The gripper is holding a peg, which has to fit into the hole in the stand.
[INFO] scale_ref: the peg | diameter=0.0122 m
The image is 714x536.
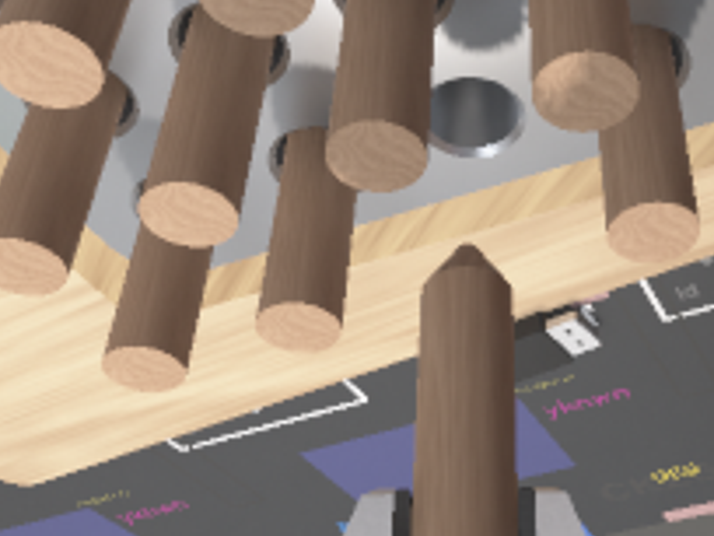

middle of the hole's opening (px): [471, 118]
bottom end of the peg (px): [467, 250]
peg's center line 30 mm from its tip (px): [465, 448]
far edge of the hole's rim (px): [470, 152]
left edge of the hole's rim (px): [422, 117]
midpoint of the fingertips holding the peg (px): [465, 496]
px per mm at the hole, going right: 6.4

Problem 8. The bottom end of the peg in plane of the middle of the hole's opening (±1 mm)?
no
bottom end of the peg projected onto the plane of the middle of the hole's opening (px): [470, 105]

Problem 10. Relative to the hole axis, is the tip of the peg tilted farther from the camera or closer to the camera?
closer

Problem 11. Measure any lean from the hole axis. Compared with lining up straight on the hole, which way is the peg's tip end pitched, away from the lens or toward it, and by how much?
Toward the lens, 2°

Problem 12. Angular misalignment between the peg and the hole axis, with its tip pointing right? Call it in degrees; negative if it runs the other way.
-1

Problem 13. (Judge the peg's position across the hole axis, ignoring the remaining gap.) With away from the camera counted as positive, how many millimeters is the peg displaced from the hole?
-2.7 mm

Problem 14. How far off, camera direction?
2.7 mm too close to the camera.
